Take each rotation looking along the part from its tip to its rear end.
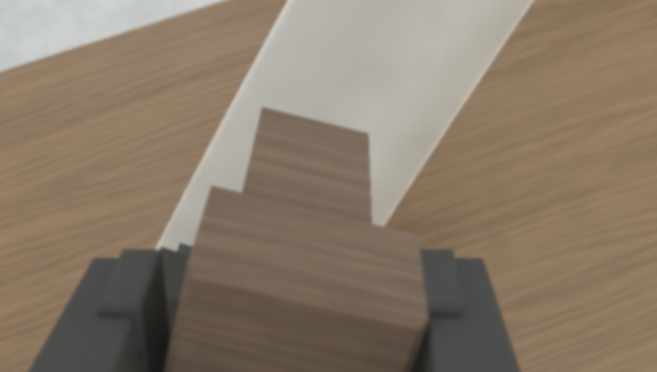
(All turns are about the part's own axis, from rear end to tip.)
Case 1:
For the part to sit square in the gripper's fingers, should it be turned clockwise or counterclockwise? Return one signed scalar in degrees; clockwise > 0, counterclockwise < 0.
+15
